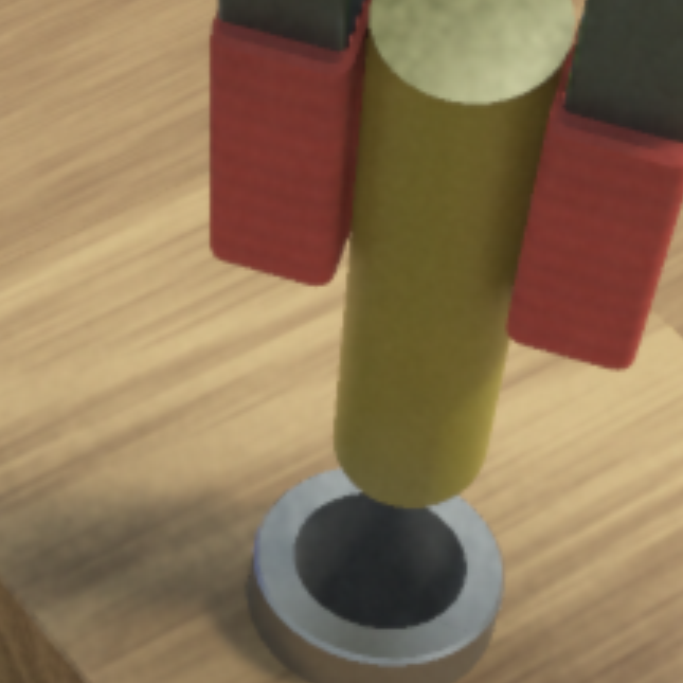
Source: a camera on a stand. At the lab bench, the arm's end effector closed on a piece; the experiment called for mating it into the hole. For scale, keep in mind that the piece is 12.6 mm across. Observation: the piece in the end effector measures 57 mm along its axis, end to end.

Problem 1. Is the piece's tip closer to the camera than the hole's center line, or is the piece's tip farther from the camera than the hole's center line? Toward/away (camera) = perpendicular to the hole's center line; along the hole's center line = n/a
Farther
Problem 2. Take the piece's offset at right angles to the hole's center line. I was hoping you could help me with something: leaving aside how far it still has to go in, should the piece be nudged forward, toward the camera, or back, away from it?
forward
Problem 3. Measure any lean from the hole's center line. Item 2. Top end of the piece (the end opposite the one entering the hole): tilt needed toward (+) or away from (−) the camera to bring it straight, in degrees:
-15°
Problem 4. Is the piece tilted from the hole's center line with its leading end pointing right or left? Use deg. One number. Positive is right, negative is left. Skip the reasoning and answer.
+2
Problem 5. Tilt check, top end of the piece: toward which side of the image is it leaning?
Left
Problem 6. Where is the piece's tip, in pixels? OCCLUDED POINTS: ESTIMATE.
[410, 438]
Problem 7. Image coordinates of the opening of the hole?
[380, 559]
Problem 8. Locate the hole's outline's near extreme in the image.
[364, 626]
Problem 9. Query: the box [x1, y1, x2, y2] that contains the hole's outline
[293, 492, 466, 629]
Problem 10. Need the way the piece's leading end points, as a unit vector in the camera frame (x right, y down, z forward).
[0.03, 0.41, 0.91]
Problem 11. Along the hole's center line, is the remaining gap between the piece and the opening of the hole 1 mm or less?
No
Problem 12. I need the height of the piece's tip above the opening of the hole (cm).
1.38
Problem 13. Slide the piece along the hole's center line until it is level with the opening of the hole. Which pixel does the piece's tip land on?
[386, 543]
